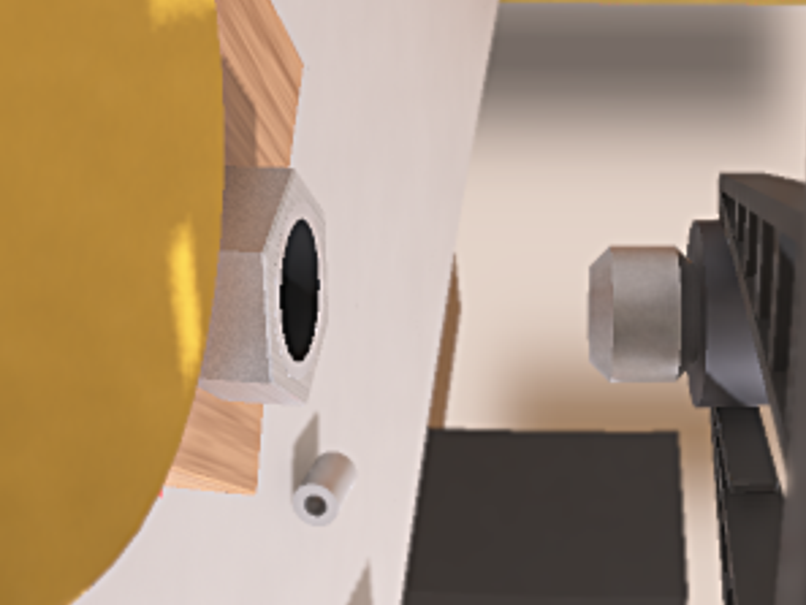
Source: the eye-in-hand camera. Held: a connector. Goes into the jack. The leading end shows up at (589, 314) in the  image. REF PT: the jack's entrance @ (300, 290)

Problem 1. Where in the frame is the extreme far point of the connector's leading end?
(588, 313)
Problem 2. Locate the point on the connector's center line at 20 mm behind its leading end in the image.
(739, 312)
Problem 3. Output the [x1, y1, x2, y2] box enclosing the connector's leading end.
[588, 266, 590, 362]
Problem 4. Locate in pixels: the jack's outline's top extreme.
(303, 218)
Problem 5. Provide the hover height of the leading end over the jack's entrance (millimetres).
37.1 mm
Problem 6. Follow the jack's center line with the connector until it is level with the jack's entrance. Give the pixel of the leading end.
(314, 306)
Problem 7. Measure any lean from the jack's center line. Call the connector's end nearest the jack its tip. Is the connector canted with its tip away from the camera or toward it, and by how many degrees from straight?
Tip toward the camera, 2°
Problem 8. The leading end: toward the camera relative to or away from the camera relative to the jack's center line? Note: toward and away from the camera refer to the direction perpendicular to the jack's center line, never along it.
away
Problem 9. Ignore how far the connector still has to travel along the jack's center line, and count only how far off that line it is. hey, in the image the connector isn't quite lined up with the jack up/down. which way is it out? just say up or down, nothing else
down
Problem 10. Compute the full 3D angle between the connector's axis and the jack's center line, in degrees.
2°
